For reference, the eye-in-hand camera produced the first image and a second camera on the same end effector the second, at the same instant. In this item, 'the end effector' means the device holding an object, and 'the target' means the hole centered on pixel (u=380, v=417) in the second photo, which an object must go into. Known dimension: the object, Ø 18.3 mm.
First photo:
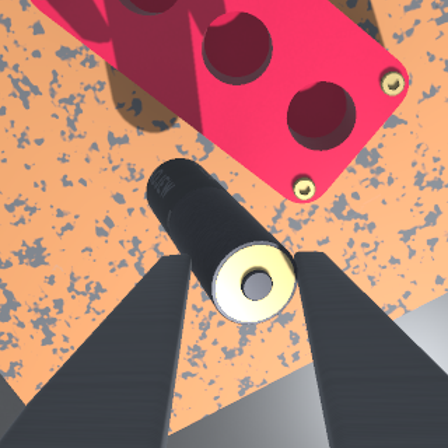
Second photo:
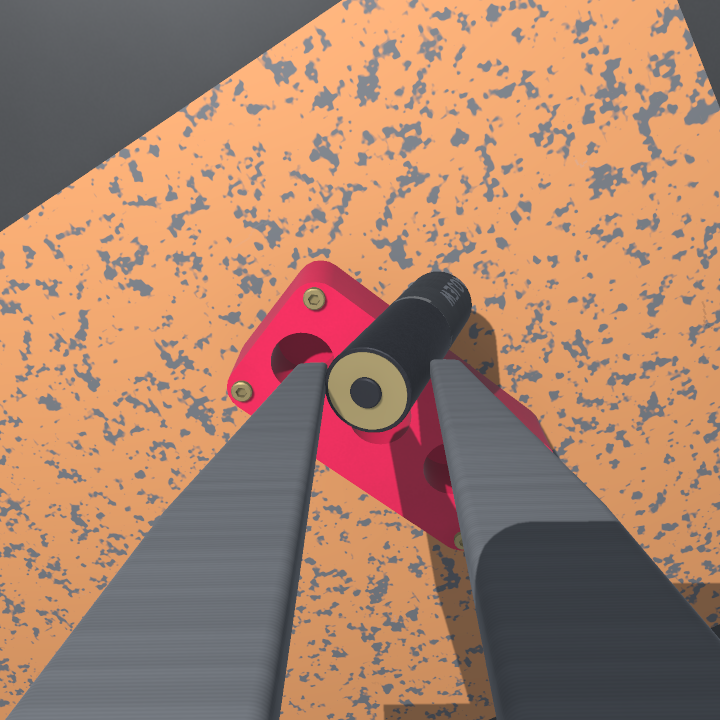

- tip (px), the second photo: (439, 303)
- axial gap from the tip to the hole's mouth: 3.8 mm
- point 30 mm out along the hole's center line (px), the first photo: (237, 60)
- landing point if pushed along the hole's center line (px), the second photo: (438, 299)
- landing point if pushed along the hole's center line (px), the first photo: (179, 186)
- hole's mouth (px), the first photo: (237, 48)
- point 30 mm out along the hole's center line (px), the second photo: (381, 469)
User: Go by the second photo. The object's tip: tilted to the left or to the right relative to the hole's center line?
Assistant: right
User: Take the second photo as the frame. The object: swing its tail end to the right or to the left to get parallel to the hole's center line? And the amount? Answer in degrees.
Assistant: 17° right
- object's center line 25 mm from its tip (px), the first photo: (202, 219)
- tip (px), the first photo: (178, 190)
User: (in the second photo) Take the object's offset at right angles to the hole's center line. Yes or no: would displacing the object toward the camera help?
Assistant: No
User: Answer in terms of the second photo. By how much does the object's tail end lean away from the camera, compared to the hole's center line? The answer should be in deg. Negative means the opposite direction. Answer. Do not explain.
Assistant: -4
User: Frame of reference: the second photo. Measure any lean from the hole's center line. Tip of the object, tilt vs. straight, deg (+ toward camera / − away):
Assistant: -4°
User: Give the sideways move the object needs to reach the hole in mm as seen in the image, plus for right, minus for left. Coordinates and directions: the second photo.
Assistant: -20.9 mm
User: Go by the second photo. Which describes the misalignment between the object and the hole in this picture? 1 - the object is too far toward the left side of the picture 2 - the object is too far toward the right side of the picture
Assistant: 2
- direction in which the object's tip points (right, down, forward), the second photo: [0.32, -0.34, 0.89]
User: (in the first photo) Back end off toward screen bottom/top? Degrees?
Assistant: Toward screen bottom, 2°
